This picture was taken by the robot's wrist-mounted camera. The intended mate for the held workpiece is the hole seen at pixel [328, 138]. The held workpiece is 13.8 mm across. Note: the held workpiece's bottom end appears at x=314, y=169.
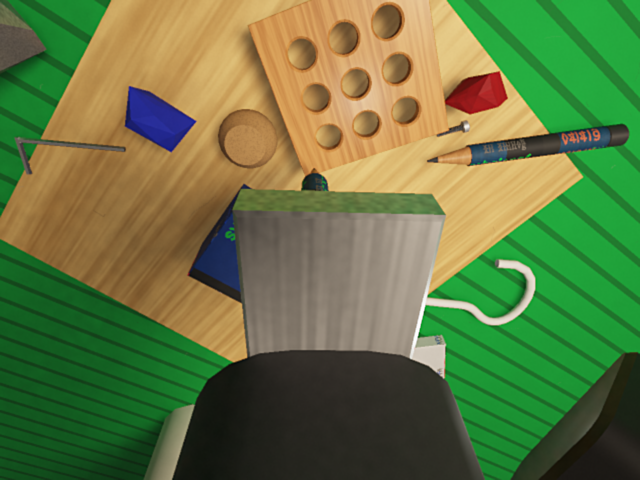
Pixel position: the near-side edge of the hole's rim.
x=327, y=125
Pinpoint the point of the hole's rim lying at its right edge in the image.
x=341, y=136
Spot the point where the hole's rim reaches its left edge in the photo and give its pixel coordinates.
x=316, y=139
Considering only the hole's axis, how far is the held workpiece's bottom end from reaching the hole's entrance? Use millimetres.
11.2 mm
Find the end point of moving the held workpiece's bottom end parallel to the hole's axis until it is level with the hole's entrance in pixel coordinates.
x=313, y=162
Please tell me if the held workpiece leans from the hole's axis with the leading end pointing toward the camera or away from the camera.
away
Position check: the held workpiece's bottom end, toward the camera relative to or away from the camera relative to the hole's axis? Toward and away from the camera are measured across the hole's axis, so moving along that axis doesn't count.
away
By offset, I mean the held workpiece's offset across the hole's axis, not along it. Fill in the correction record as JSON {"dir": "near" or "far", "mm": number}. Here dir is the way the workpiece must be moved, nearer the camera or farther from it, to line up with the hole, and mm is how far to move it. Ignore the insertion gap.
{"dir": "near", "mm": 13.9}
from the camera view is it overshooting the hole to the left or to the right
to the left
